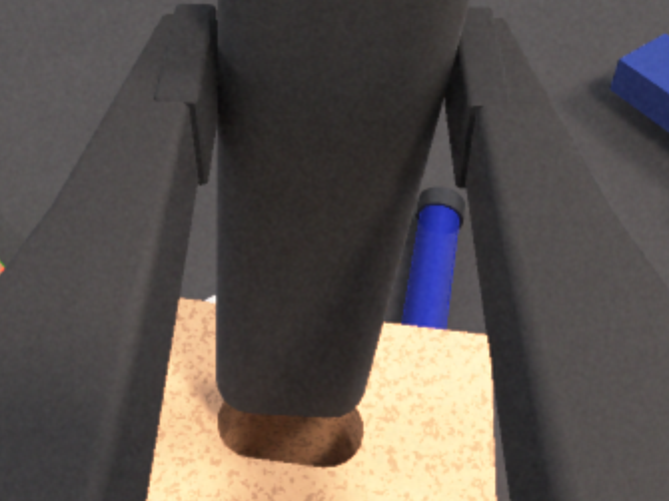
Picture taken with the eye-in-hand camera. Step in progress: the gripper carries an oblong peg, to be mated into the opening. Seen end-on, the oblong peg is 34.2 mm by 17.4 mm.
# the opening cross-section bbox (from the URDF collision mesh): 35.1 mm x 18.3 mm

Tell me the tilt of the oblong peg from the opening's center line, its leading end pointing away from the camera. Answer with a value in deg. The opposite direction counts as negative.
4
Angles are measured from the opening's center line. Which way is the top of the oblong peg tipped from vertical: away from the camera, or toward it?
toward
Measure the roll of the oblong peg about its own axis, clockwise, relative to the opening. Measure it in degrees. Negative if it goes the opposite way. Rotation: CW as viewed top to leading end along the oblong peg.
-6
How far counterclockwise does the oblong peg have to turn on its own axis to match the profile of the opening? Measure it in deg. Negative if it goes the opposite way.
-6
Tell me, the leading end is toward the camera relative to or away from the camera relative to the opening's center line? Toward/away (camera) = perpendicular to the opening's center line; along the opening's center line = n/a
Away
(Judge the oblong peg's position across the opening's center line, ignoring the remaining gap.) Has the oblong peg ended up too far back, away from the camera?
Yes
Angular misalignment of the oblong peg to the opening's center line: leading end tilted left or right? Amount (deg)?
3° left
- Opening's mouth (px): [290, 424]
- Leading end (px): [291, 377]
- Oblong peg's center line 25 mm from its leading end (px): [298, 322]
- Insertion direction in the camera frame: [-0.02, 0.77, 0.64]
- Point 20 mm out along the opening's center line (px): [290, 380]
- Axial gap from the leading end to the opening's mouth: 18.2 mm
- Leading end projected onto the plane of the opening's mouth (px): [291, 416]
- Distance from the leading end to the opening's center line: 1.8 mm
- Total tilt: 5°
